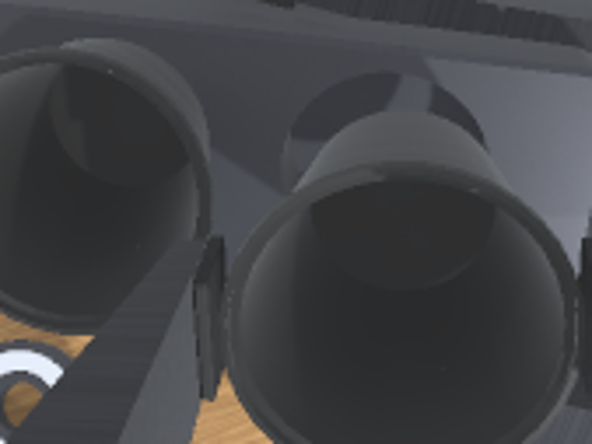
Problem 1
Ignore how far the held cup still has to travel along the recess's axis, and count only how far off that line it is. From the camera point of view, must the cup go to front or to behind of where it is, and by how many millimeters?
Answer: To front, 1 mm

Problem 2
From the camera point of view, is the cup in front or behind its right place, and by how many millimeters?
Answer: Behind, 1 mm

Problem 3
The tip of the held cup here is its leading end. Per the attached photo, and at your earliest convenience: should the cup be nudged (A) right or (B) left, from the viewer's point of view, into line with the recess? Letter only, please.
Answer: B
